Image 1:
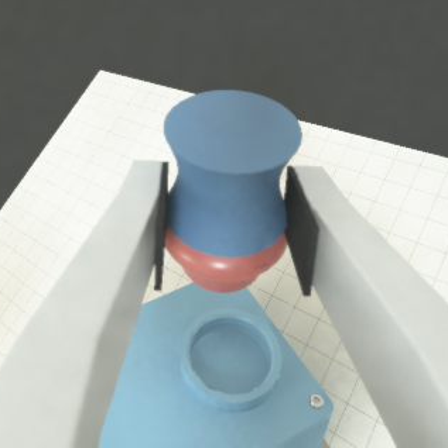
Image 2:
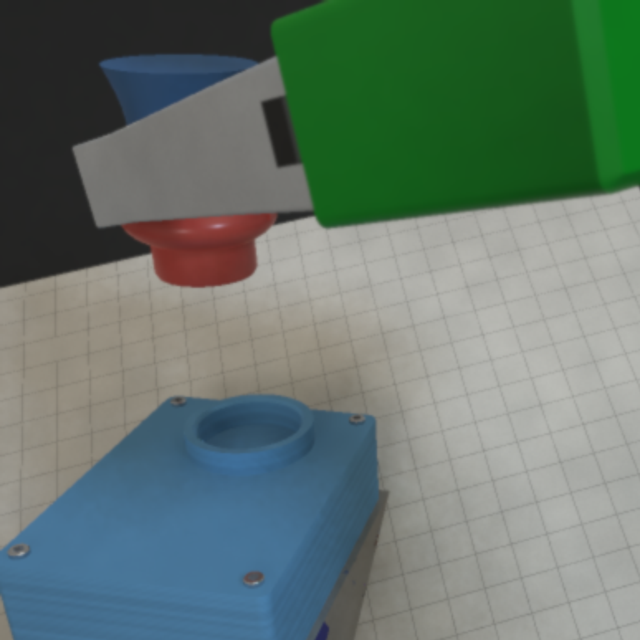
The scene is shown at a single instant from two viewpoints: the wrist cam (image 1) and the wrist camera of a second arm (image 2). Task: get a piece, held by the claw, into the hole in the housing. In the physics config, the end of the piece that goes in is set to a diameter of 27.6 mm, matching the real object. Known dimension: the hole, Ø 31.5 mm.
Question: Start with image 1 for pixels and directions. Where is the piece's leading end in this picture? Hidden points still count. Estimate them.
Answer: (221, 259)
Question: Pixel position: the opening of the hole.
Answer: (230, 351)
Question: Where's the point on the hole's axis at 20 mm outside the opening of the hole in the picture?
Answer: (234, 320)
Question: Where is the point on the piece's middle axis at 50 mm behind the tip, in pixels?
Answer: (230, 143)
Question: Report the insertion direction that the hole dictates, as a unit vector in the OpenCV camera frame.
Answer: [-0.01, 0.81, 0.58]
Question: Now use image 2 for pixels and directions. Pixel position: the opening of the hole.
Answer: (249, 422)
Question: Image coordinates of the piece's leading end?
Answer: (207, 271)
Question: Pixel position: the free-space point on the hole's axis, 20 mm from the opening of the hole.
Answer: (243, 363)
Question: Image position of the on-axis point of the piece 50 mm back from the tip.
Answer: (184, 86)
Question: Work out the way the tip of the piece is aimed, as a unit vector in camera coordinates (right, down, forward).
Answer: [-0.04, 0.89, 0.45]
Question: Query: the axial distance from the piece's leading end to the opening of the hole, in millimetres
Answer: 50 mm
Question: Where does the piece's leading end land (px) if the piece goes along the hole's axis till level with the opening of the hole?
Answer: (227, 426)
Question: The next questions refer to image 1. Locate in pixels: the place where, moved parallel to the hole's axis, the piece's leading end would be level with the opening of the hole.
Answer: (214, 344)
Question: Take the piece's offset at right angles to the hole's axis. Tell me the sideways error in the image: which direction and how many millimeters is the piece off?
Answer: Left, 7 mm
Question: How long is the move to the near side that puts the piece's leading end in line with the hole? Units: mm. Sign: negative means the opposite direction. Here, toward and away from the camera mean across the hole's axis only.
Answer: 2
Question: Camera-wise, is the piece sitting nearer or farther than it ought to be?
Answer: farther
